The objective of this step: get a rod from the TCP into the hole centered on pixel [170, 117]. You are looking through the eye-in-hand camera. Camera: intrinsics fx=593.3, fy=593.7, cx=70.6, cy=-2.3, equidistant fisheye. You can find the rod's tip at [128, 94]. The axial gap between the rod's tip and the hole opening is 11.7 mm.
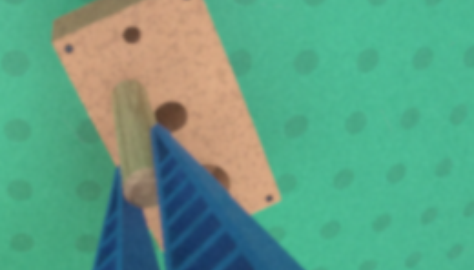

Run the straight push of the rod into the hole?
Not yet. Shift the rod 14.2 mm right and 21.9 mm away from the camera. Then guide it straight in.
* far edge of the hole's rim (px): [174, 132]
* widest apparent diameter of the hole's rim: 36 px
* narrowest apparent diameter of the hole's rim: 31 px
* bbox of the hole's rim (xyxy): [152, 101, 188, 133]
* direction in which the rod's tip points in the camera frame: [0.00, -0.27, 0.96]
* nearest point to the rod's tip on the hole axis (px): [174, 129]
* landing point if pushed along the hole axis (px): [126, 83]
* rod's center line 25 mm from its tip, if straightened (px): [135, 122]
